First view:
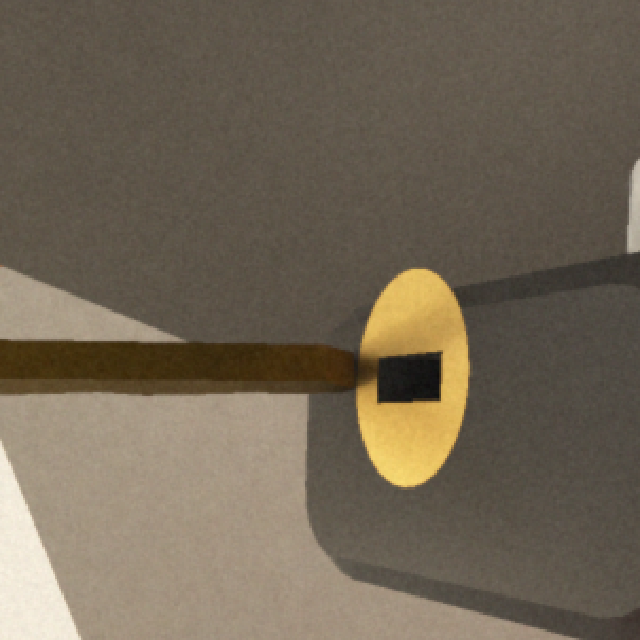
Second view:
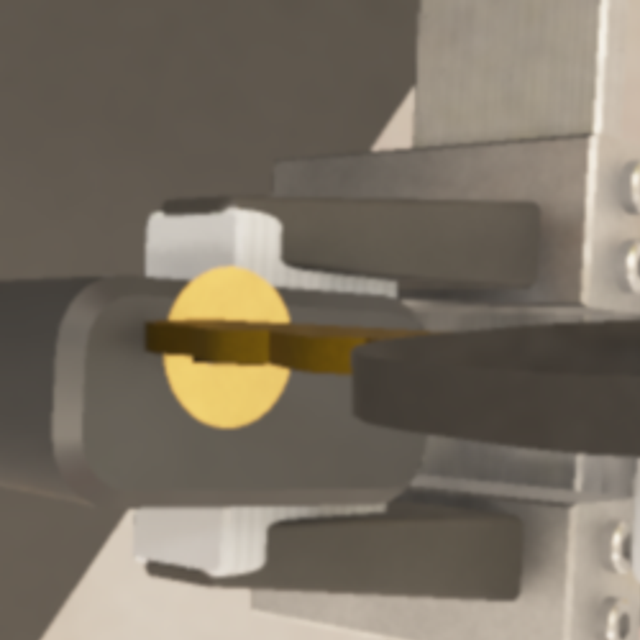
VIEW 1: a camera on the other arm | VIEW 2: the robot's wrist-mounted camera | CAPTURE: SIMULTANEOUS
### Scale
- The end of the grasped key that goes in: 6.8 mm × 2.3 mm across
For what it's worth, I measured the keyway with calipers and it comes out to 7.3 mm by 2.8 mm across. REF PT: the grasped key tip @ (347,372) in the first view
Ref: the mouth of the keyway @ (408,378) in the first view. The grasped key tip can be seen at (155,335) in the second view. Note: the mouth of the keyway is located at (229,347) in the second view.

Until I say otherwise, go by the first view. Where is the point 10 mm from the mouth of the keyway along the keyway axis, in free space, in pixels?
(250,370)
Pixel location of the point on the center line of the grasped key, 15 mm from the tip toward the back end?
(122,370)
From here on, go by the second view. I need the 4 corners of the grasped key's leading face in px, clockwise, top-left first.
(144,321), (166,319), (167,349), (145,351)
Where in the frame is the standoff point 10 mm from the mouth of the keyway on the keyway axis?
(314,349)
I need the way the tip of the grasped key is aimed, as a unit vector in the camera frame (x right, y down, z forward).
[-0.43, -0.07, 0.90]
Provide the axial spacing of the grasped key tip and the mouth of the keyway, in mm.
0
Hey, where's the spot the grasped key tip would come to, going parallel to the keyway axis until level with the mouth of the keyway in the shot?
(154,335)
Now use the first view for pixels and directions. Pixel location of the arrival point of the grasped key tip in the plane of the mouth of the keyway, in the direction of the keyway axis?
(350,373)
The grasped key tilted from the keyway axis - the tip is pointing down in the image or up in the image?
up
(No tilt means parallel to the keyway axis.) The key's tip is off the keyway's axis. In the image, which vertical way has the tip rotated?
Up
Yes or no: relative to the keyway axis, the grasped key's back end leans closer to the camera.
no
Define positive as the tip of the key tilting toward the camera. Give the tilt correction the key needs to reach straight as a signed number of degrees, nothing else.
-2
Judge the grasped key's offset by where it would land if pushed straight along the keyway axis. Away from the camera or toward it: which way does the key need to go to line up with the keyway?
toward
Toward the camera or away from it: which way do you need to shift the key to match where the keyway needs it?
Toward
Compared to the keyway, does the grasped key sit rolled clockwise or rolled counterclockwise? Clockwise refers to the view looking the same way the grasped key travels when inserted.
counterclockwise
